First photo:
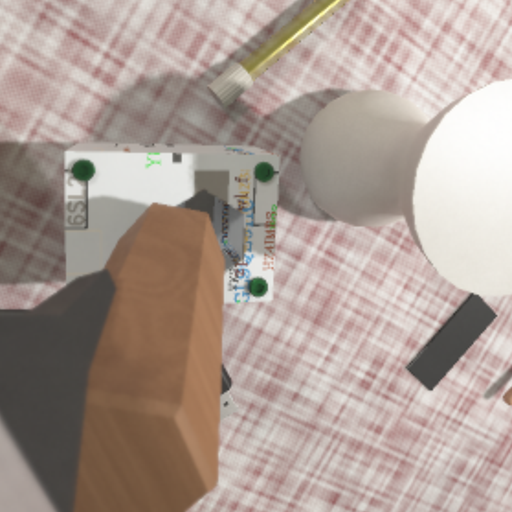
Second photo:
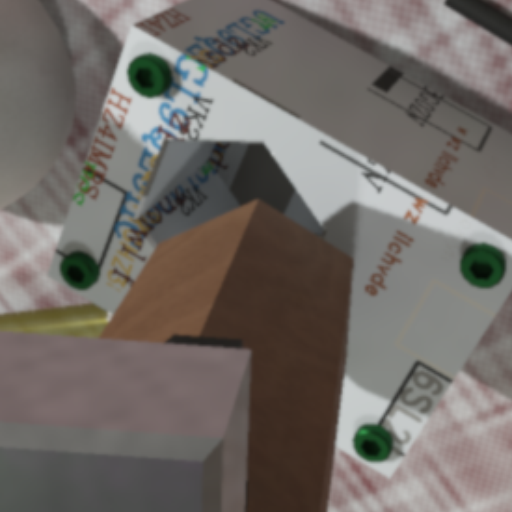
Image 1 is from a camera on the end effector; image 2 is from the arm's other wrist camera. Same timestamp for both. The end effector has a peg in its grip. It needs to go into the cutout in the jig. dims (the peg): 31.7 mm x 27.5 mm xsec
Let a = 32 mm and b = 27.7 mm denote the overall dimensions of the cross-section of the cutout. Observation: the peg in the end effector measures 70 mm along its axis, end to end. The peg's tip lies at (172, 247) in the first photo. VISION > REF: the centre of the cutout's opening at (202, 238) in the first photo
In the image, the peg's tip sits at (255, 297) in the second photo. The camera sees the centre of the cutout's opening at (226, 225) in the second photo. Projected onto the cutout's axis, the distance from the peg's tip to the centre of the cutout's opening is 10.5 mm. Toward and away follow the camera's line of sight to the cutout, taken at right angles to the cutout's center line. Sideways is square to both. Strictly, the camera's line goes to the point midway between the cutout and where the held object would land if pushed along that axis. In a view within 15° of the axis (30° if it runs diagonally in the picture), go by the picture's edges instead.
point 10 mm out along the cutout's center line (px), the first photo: (207, 248)
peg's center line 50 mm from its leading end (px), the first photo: (138, 374)
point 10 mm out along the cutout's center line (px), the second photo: (196, 256)
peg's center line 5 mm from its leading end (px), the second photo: (250, 314)
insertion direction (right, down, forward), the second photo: [0.26, -0.35, 0.90]
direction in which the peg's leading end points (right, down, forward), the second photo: [0.00, -0.29, 0.96]
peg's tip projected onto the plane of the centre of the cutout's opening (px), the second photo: (283, 262)
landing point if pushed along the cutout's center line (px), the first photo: (170, 237)

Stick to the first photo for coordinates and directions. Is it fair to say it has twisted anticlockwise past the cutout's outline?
Yes

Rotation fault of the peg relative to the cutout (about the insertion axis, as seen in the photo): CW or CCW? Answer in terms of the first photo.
CCW

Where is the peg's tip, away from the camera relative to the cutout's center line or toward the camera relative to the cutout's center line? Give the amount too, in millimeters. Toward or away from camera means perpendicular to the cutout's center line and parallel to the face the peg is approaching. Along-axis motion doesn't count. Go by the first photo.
toward, 4 mm

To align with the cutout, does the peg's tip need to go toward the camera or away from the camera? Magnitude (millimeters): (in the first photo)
away, 4 mm

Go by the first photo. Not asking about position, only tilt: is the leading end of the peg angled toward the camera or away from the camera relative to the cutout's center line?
toward

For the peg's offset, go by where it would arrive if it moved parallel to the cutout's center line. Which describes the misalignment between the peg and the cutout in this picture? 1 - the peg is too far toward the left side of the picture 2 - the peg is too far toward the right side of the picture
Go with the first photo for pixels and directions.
1

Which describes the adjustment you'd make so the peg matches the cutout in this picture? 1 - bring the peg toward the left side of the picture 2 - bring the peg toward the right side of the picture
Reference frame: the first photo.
2

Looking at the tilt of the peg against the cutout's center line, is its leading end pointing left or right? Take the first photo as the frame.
right

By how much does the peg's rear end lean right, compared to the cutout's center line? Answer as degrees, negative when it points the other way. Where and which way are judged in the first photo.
-15

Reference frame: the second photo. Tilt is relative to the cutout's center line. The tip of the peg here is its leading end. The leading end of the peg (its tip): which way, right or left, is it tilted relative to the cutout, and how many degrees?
Left, 9°

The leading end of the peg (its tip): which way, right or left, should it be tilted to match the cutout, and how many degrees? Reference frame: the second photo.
Right, 9°
